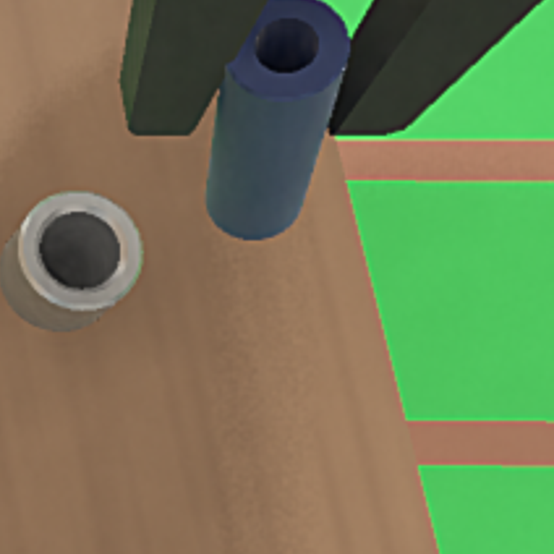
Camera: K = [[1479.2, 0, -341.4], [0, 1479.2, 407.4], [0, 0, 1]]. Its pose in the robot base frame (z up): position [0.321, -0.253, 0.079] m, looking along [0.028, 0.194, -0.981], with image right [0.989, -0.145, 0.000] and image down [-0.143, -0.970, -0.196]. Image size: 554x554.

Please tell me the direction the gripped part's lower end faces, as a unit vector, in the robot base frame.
[0.29, -0.07, -0.95]

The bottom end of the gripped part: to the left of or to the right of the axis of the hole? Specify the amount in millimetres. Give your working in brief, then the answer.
Lower end at [254, 196], hole at [81, 248]
Gap along the axis ≈ 21.8 mm
Pushed straight in, it lands at [160, 276]
Its miss has a component of 76.7 px to the right
Scale that way ≈ 10.88 px/mm
Offset = 76.7 / 10.88 = 7.0 mm
Final answer: right, 7.0 mm

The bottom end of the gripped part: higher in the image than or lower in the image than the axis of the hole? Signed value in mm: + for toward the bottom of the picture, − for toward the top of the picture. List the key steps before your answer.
Lower end at [254, 196], hole at [81, 248]
Gap along the axis ≈ 21.8 mm
Pushed straight in, it lands at [160, 276]
Its miss has a component of 28.2 px toward the bottom of the picture
Scale that way ≈ 10.48 px/mm
Offset = 28.2 / 10.48 = 2.7 mm
Final answer: +2.7

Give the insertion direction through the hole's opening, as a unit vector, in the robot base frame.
[0.00, 0.00, -1.00]

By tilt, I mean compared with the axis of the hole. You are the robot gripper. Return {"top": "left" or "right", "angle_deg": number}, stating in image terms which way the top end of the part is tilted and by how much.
{"top": "left", "angle_deg": 17}

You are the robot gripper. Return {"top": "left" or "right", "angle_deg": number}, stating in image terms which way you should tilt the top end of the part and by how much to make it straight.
{"top": "right", "angle_deg": 17}

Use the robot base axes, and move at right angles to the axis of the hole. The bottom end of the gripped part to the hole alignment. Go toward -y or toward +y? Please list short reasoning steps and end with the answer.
Move to the right ≈ -7.1 mm, along [0.99, -0.15, 0.00]
Move toward the bottom of the picture ≈ -2.7 mm, along [-0.15, -0.99, 0.00]
y: -7.1 × -0.15 + -2.7 × -0.99 = 3.7 mm
Final answer: +y

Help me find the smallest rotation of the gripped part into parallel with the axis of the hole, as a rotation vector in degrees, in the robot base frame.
[4, 17, 0]

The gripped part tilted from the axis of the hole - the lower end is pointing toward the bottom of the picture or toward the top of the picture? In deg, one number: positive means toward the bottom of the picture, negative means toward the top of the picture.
+1

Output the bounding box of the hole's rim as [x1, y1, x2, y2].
[41, 209, 122, 287]

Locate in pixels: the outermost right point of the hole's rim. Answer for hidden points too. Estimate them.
[122, 248]

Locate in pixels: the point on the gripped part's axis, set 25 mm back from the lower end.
[284, 56]

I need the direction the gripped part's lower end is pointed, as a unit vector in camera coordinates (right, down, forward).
[0.30, 0.21, 0.93]

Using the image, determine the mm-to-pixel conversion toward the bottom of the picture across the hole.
10.4

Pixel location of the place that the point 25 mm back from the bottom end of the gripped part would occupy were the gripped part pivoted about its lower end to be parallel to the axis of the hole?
[416, 58]
